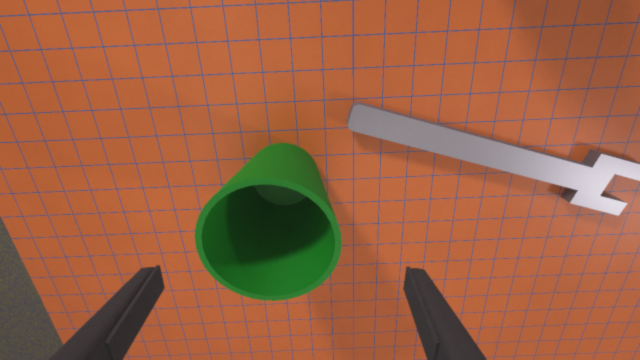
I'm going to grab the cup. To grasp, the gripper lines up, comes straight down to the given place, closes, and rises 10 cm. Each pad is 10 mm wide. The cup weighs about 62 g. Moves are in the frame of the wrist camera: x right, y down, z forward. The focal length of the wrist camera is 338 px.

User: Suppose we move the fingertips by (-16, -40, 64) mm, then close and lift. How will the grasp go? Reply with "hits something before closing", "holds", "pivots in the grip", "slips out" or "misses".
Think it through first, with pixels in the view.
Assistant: Open fingertips: (189, 166) and (344, 168)
Their height above the table: 70 mm
Way in: clear.
The fingers overlap it by 20 mm from their tips.
They meet a corner or a slope.
That's too steep for friction to hold.
Answer: slips out

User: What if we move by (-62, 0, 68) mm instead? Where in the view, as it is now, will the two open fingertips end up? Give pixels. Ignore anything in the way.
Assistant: (107, 240) and (259, 241)

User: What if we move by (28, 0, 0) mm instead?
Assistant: (246, 276) and (487, 277)

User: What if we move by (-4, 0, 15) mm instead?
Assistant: (171, 265) and (385, 266)

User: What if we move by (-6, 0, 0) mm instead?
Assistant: (144, 276) and (386, 277)

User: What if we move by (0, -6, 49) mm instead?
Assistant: (209, 234) and (379, 235)

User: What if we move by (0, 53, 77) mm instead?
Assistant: (226, 330) and (370, 330)

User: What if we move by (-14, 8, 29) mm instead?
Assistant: (162, 275) and (355, 275)
